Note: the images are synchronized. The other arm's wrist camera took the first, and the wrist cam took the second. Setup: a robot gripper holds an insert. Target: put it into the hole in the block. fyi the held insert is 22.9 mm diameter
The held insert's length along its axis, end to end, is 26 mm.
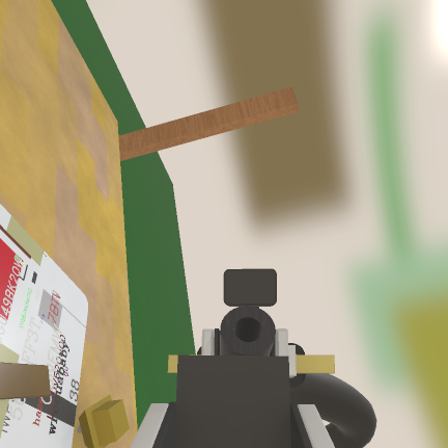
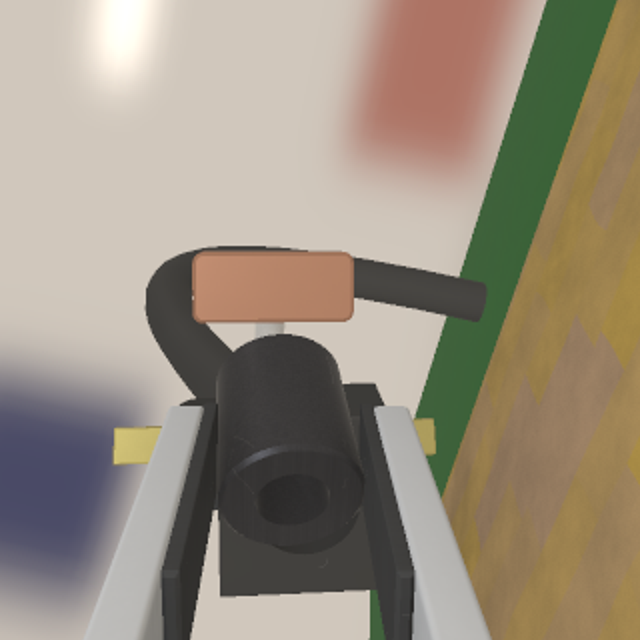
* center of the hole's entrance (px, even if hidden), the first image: (231, 417)
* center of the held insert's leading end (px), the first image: (248, 329)
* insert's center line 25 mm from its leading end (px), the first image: (244, 354)
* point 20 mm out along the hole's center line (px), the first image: (231, 414)
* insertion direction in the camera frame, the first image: [0.01, -0.22, -0.98]
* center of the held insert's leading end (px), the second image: (278, 383)
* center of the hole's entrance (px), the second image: (306, 506)
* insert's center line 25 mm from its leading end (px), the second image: (292, 496)
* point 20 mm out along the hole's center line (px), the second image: (316, 571)
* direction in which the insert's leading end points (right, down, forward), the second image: [-0.10, -0.50, 0.86]
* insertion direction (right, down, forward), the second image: [-0.07, -0.21, 0.98]
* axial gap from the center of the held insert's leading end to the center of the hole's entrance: 12.8 mm
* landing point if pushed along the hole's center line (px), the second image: (275, 356)
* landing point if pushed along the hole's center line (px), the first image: (249, 323)

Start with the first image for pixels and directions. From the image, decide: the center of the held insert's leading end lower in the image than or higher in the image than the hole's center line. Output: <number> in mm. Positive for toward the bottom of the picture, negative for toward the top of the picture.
-34.2

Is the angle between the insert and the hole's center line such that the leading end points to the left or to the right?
right

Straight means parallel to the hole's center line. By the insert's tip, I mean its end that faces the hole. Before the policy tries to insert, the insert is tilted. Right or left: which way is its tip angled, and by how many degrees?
Right, 2 degrees

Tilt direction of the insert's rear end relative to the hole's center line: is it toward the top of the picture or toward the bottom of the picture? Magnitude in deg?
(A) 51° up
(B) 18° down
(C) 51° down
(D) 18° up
B

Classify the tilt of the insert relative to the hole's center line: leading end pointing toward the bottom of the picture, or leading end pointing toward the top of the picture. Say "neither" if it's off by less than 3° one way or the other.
up

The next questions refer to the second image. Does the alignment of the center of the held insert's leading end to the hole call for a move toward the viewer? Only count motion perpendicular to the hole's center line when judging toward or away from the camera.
no

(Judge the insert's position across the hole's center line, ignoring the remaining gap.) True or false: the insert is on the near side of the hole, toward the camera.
True

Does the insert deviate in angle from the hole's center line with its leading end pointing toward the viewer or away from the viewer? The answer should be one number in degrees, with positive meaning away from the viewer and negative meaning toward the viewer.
-18

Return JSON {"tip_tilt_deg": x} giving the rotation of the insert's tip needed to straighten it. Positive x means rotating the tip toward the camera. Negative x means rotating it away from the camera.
{"tip_tilt_deg": -18}
